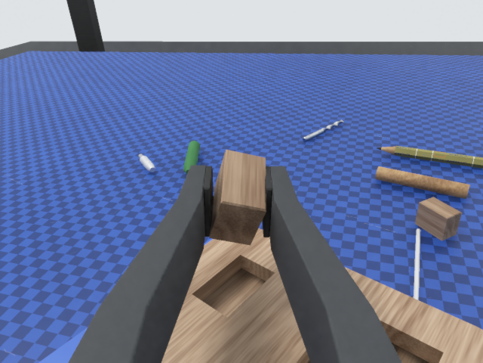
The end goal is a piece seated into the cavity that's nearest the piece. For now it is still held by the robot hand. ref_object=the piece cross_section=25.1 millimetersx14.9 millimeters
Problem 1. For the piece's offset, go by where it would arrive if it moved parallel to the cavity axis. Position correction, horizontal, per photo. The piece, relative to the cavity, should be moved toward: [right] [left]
Left

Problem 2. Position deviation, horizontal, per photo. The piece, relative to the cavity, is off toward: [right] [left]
Right

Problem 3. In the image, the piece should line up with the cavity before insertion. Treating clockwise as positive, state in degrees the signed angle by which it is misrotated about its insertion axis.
-40°

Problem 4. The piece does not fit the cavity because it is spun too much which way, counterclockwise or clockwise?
counterclockwise

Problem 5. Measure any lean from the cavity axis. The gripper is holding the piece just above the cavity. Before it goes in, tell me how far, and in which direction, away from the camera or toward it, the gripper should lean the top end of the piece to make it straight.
19 degrees, away from the camera

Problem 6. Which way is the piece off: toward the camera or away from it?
Away from the camera, 7.7 mm.

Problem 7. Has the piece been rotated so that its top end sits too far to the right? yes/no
yes
